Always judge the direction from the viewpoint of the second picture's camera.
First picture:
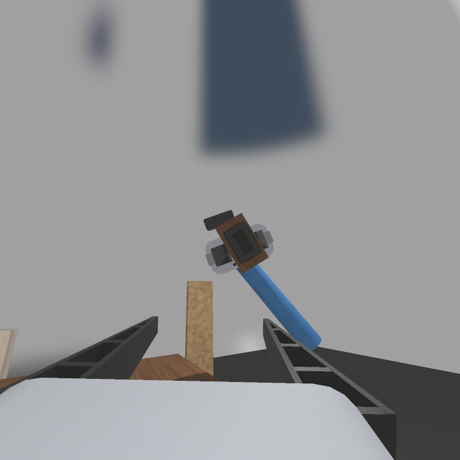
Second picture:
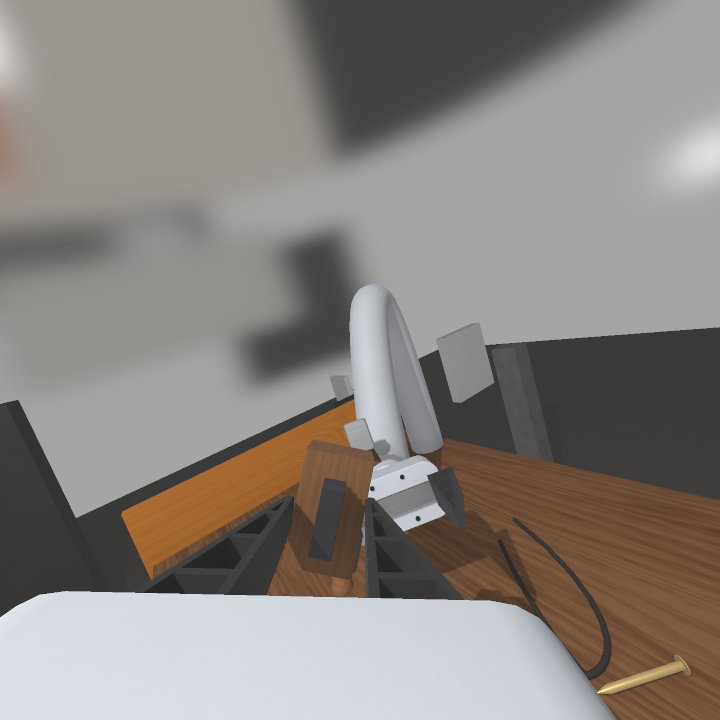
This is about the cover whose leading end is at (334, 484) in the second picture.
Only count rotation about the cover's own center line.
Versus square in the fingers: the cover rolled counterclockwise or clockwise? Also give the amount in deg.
Clockwise, 10°
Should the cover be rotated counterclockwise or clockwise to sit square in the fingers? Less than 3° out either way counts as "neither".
Counterclockwise
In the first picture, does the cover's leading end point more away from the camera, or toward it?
Toward
